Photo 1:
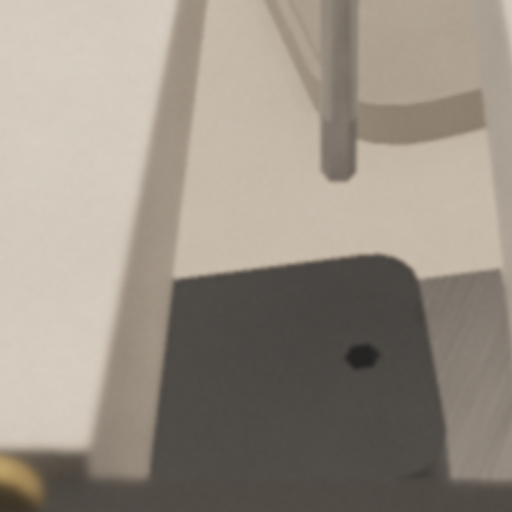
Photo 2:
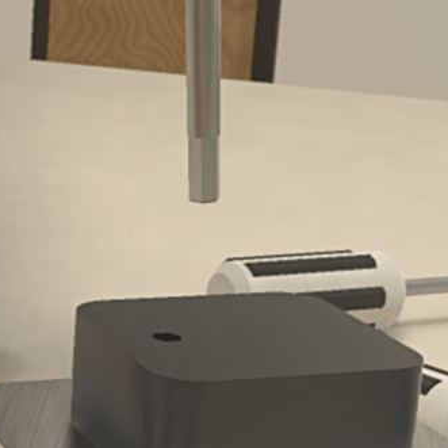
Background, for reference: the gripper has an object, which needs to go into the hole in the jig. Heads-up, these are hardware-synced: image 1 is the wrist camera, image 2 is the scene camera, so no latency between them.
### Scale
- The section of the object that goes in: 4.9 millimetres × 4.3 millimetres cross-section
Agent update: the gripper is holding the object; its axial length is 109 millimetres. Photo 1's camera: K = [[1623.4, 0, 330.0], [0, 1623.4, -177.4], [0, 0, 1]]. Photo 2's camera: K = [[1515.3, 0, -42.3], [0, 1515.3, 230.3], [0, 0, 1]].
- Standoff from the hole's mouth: 24 mm
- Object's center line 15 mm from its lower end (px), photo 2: (203, 101)
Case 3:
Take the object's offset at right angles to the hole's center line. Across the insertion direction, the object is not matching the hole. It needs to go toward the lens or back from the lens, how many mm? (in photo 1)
Toward the lens, 9 mm.
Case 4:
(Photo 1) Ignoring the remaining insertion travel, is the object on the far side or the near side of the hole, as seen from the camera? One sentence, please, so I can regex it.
It is on the far side.
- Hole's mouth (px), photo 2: (166, 337)
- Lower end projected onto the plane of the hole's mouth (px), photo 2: (191, 354)
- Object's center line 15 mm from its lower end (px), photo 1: (339, 81)
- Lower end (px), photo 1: (338, 174)
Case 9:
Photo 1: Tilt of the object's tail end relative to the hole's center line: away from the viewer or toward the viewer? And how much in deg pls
0.3° away
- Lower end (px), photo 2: (204, 200)
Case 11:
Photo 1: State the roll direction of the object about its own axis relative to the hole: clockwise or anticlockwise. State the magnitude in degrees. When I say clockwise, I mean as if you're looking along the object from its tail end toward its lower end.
5.0° clockwise
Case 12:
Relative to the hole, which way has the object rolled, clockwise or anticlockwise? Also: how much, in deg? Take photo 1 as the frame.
5.0° clockwise
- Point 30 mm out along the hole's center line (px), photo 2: (181, 151)
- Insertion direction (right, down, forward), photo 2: [-0.04, 0.97, 0.24]
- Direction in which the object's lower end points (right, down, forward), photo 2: [0.05, 0.96, 0.27]
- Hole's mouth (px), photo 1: (362, 356)
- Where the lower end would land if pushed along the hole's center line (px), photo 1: (355, 311)
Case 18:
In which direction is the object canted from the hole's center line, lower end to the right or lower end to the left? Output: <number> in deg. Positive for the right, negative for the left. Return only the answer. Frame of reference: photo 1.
-5.7
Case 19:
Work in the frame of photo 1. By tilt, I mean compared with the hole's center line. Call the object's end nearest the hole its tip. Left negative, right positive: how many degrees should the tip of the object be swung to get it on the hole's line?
5.7°
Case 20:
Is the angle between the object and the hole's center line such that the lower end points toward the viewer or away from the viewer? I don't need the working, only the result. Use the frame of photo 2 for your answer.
Away
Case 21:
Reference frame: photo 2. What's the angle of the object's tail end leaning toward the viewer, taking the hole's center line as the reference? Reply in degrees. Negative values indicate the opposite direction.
2.8
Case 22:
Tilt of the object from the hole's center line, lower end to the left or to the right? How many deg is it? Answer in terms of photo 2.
5.0° right
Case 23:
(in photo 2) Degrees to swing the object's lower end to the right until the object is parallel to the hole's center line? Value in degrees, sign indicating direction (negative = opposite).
-5.0
